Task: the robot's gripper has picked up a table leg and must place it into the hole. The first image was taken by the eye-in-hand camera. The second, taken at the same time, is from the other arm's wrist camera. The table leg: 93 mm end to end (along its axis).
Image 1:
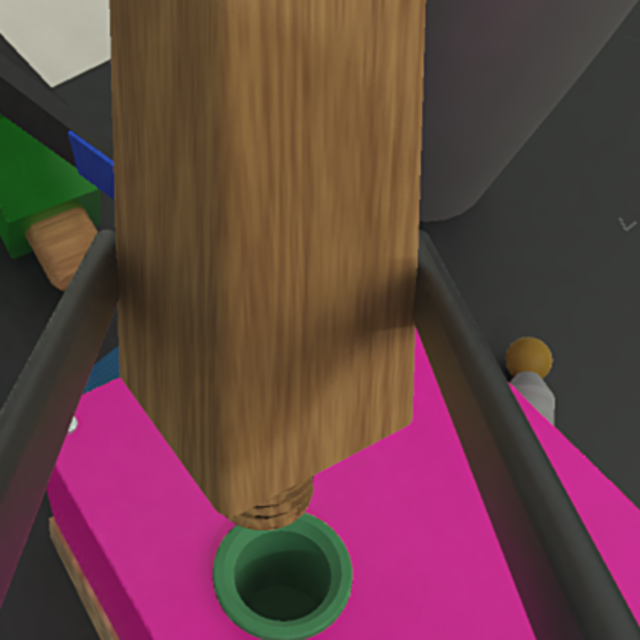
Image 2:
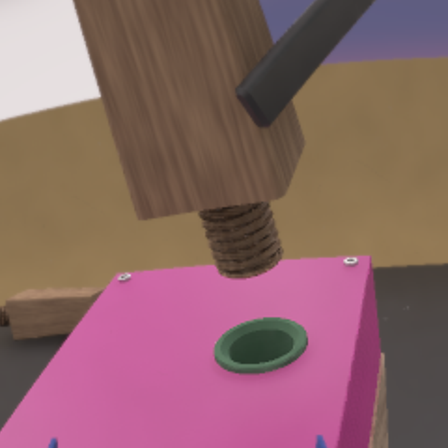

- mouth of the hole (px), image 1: (282, 569)
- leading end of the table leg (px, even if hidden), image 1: (262, 490)
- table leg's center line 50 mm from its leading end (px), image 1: (262, 236)
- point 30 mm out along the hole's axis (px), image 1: (285, 468)
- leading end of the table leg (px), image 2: (250, 261)
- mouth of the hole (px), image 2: (259, 341)
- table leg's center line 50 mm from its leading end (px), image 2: (186, 52)
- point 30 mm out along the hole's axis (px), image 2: (236, 231)
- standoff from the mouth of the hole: 23.2 mm
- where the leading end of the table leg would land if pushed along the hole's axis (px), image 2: (267, 346)
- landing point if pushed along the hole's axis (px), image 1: (262, 566)
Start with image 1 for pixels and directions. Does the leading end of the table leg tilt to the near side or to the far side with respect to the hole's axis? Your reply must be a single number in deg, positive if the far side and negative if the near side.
-5.1
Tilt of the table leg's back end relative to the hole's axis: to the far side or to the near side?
far side
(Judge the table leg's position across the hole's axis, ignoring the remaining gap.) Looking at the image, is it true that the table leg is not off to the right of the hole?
Yes
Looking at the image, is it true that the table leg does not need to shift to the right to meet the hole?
No
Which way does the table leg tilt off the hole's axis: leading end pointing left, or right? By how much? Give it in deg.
right, 0.1°
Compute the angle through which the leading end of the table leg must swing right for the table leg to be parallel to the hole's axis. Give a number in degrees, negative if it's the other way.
-0.1
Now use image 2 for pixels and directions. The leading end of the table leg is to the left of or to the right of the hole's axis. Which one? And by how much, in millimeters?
right, 1.7 mm
